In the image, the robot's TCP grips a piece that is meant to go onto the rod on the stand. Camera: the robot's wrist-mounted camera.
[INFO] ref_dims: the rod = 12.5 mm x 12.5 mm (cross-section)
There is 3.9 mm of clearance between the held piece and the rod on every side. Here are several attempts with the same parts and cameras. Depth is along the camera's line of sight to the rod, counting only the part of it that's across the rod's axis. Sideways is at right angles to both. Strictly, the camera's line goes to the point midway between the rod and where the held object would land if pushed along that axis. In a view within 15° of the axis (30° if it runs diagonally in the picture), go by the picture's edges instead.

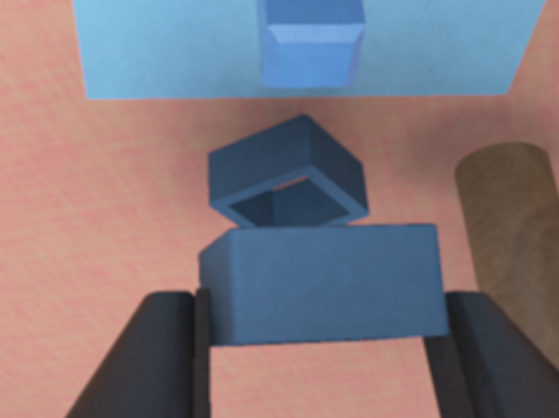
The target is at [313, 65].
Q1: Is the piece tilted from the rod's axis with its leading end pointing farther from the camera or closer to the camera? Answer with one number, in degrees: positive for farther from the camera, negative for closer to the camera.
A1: -21
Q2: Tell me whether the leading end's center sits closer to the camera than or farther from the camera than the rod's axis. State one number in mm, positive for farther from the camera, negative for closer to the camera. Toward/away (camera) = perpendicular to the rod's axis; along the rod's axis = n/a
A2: 19.4
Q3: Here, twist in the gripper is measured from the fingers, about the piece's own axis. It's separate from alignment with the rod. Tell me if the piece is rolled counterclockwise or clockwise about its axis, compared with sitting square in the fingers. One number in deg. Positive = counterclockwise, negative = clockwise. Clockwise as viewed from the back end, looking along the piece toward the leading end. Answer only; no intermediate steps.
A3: -9
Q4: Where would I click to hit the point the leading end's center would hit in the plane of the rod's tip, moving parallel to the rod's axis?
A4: [299, 149]

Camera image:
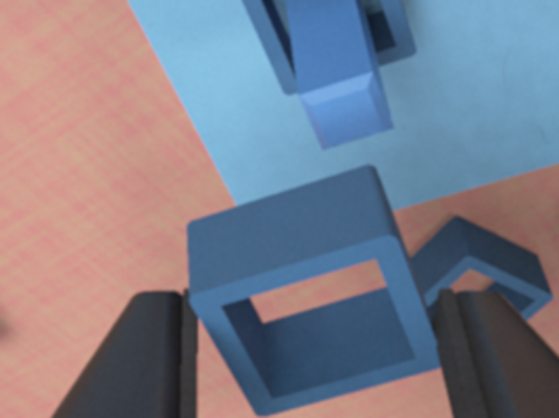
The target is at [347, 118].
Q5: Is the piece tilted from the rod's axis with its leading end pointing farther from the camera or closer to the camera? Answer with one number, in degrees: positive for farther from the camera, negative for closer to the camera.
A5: 0
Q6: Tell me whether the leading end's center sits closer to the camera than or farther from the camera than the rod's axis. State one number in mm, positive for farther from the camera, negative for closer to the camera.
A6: 1.3
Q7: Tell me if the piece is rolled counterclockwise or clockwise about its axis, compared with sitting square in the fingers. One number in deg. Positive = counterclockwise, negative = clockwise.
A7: 21
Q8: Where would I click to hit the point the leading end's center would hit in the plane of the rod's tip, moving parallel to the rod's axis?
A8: [292, 132]

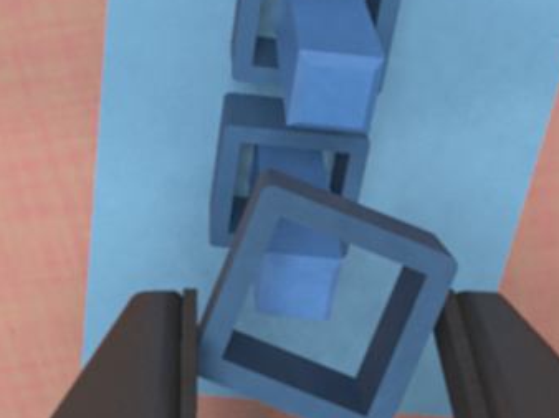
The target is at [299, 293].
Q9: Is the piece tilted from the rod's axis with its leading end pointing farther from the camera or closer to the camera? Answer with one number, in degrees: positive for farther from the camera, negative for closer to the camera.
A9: 22
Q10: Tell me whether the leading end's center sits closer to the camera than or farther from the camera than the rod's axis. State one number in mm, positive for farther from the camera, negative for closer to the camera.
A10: -12.4
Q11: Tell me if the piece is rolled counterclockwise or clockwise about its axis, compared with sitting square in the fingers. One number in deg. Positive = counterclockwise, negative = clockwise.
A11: -21
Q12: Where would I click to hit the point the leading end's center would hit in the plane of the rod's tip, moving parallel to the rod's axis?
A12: [307, 228]

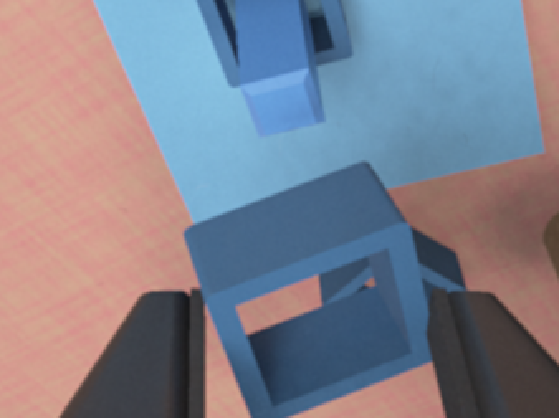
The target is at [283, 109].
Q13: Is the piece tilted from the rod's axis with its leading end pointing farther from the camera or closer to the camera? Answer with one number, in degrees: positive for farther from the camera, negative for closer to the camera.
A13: 3
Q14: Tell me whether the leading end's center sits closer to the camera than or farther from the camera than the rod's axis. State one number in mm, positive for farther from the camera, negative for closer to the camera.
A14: -4.5
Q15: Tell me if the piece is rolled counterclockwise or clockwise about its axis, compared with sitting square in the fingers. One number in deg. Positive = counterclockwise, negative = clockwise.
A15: 16
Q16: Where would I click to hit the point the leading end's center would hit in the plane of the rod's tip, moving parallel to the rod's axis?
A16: [278, 89]

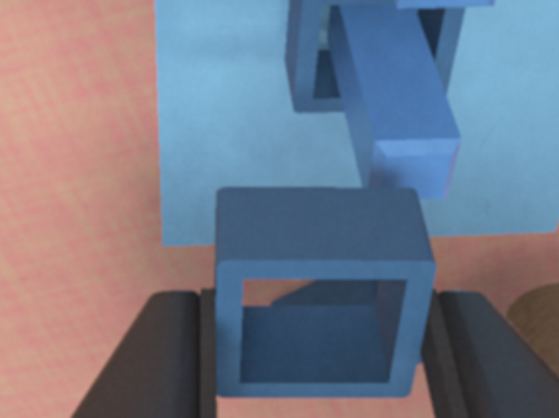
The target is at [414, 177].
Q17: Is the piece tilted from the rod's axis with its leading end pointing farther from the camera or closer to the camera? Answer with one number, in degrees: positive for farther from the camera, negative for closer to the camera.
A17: 5
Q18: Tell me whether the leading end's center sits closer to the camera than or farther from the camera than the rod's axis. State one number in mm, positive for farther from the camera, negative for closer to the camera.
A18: 1.1
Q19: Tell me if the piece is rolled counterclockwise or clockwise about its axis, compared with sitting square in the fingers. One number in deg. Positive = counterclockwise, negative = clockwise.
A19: 0
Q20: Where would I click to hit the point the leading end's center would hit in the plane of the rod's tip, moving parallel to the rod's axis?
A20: [301, 206]

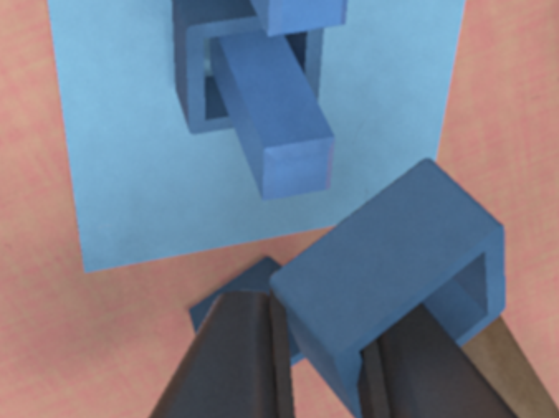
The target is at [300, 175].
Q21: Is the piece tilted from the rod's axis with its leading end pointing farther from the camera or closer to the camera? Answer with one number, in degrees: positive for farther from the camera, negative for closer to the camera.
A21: -11
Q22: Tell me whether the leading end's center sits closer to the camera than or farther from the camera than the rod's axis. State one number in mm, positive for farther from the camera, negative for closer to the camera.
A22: -13.0
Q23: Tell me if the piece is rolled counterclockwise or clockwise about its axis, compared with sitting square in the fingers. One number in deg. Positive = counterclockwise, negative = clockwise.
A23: 17
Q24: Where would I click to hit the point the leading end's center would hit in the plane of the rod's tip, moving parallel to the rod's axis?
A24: [295, 118]

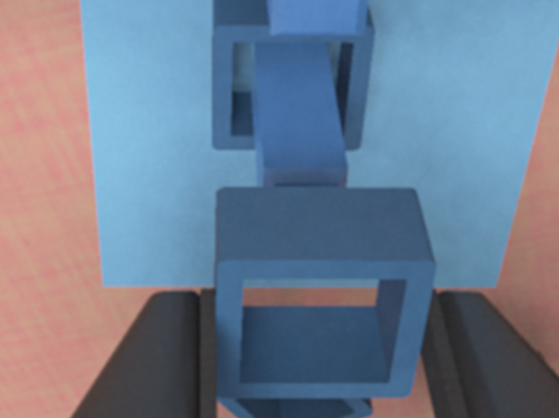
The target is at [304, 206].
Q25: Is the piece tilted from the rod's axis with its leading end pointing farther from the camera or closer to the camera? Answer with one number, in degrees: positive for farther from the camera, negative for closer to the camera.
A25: 0
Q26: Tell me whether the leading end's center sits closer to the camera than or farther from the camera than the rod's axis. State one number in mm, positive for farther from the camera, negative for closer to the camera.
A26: 0.0
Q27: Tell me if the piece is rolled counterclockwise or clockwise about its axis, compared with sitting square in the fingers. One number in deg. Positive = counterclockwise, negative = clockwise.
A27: 0
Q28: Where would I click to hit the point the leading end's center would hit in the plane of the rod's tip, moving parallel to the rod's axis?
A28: [304, 206]

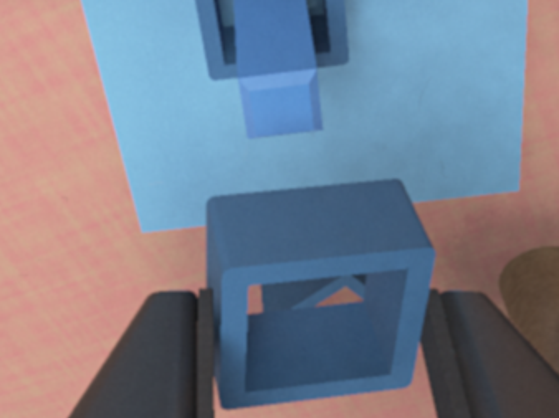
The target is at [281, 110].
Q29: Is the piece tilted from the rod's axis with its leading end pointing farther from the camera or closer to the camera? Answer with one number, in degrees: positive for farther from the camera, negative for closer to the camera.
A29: 0
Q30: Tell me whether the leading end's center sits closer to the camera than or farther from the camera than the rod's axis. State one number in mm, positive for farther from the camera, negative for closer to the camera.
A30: 5.9
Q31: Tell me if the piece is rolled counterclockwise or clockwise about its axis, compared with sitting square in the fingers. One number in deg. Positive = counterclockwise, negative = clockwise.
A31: 0
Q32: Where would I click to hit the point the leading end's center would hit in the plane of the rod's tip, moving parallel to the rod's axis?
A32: [287, 138]
